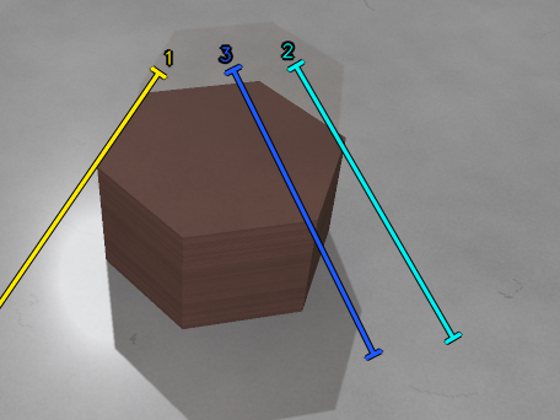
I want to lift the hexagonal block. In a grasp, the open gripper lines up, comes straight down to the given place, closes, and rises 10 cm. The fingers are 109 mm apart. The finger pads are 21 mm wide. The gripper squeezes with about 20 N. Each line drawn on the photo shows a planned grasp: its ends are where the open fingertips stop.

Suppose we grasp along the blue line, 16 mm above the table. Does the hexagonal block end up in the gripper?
Yes
